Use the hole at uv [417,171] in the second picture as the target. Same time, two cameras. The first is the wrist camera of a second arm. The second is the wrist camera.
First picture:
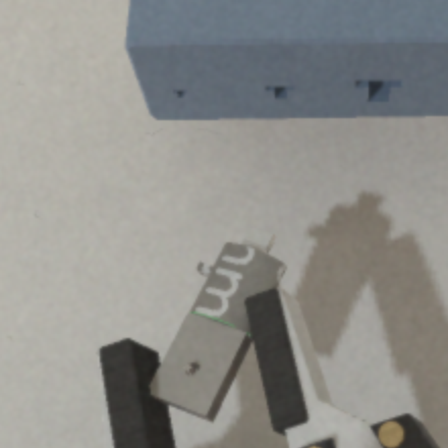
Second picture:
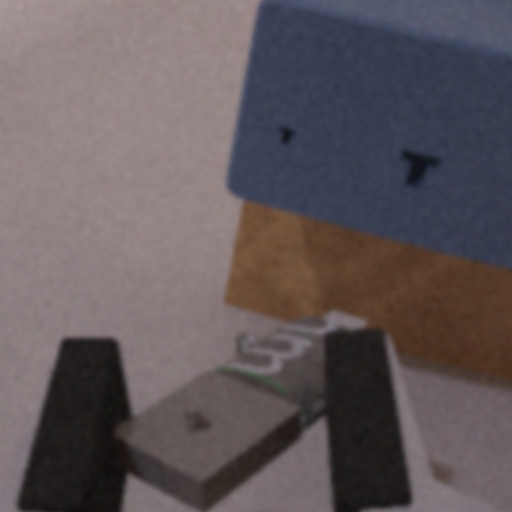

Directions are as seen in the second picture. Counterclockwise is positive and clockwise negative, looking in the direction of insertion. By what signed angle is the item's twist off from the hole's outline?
+13.0°
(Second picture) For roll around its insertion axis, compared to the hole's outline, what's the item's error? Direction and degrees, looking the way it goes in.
Counterclockwise 13.0°
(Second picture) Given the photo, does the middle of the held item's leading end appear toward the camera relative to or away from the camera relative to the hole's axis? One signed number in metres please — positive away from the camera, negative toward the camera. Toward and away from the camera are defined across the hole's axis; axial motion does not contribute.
0.013
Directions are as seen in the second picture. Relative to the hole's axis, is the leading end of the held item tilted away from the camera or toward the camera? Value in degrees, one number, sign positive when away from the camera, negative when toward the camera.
1.4
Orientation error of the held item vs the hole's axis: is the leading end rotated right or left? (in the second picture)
right
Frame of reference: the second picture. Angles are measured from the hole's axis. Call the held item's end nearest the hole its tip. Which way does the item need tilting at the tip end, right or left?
Left
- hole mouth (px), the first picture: [280, 92]
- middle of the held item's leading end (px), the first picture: [266, 234]
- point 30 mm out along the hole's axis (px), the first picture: [277, 222]
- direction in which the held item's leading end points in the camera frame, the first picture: [0.37, -0.79, 0.48]
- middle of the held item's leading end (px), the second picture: [351, 332]
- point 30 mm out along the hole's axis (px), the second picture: [395, 270]
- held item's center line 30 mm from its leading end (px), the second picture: [210, 433]
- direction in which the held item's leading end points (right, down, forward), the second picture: [0.60, -0.16, 0.79]
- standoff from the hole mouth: 0.028 m
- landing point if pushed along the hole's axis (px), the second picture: [378, 235]
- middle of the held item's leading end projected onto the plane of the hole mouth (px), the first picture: [269, 119]
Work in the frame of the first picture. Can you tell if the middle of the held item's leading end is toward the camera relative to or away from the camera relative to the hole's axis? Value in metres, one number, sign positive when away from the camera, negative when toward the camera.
0.014
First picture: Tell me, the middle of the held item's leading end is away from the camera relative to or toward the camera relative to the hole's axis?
away
